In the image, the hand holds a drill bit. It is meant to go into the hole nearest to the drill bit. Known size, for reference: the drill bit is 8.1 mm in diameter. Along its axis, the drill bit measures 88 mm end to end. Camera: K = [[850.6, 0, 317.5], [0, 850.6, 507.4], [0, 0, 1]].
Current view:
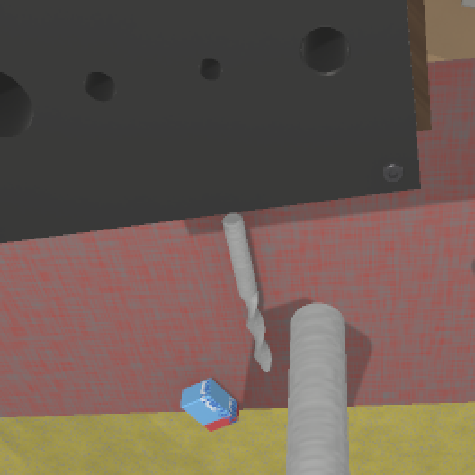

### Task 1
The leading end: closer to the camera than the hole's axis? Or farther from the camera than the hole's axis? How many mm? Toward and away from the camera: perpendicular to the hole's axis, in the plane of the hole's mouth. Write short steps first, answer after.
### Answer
Leading end at [317, 321], hole at [325, 51]
Gap along the axis ≈ 63.0 mm
Pushed straight in, it lands at [322, 72]
Its miss has a component of 21.0 px farther from the camera
Scale that way ≈ 5.19 px/mm
Offset = 21.0 / 5.19 = 4.0 mm
Final answer: farther, 4.0 mm
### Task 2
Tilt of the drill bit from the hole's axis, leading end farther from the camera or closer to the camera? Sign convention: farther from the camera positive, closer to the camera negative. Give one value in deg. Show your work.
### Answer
Leading end at [317, 321]
20 mm back along its center line: [317, 416]
If it were straight, that would be at [315, 430]
The difference has a component of 12.4 px closer to the camera
At about 4.41 px/mm, that's 12.4 / 4.41 = 2.8 mm
Its back end leans asin(2.8 / 20) = 8° that way, so its leading end points farther from the camera
Final answer: 8
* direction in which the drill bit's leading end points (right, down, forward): [0.00, -0.78, 0.63]
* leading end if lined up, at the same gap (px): [321, 302]
